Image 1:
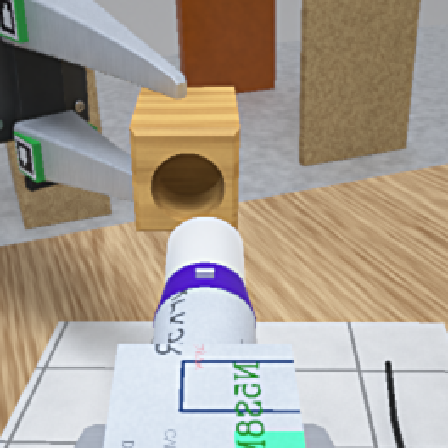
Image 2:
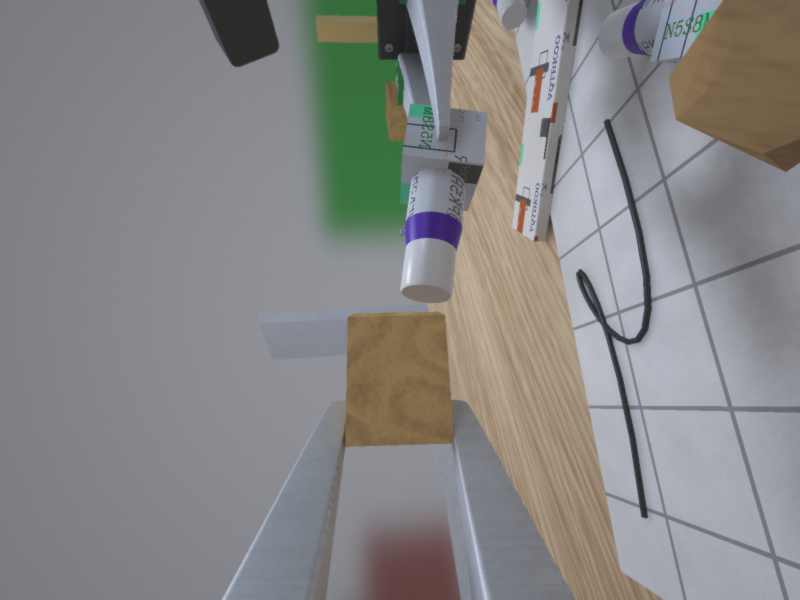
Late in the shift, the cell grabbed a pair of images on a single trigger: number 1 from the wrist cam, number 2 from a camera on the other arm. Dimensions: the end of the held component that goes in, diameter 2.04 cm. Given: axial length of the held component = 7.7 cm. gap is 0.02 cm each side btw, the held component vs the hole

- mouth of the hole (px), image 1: (187, 188)
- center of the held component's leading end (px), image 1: (205, 246)
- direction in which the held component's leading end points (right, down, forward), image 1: [0.00, -0.62, 0.78]
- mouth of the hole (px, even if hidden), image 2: (399, 324)
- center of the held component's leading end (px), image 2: (426, 294)
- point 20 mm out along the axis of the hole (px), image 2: (397, 273)
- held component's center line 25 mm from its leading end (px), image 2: (432, 237)
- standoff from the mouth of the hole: 13.1 mm
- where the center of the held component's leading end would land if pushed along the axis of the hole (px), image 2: (428, 326)
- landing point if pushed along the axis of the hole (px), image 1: (205, 223)

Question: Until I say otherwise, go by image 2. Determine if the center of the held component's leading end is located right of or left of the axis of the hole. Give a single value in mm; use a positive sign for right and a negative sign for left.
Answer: 10.7

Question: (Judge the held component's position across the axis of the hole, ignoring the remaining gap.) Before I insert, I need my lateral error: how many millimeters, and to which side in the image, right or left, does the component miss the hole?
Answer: 10.7 mm, right

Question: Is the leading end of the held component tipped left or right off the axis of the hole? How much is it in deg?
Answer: 8.8° left

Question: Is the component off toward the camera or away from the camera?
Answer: away from the camera

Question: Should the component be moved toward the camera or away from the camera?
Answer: toward the camera
